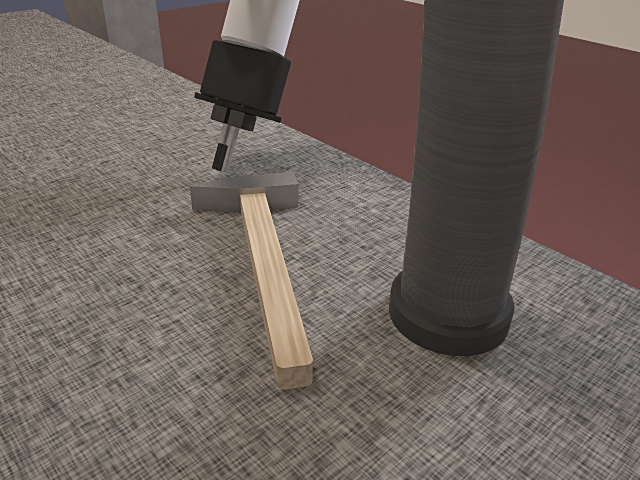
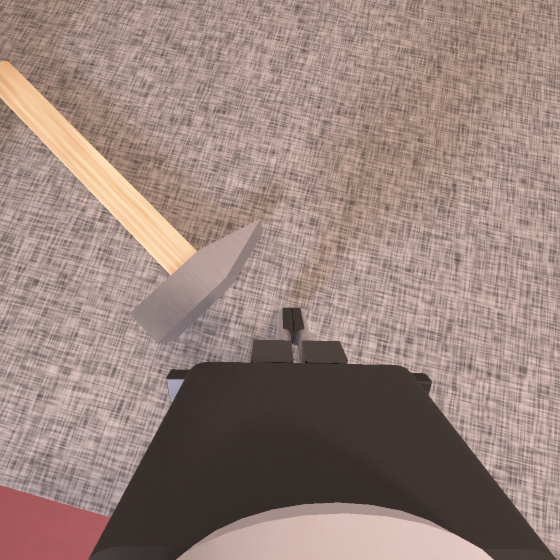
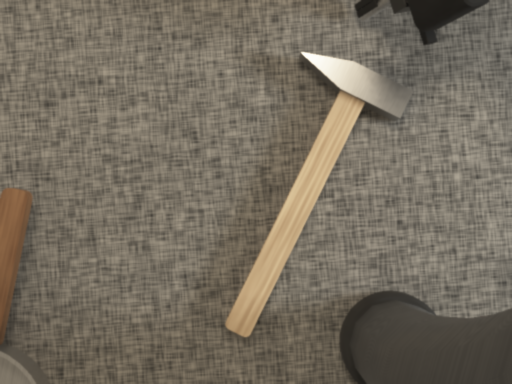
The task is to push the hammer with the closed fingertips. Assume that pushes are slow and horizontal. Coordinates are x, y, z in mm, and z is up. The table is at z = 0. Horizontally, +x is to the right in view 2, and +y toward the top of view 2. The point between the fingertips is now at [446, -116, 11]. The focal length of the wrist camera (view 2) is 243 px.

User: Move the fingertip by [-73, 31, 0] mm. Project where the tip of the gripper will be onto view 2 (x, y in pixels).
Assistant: [186, 271]

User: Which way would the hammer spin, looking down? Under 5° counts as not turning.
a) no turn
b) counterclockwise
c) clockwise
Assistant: a

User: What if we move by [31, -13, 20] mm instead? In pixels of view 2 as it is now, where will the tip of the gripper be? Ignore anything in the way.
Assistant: [345, 336]

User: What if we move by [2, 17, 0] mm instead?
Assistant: [294, 290]
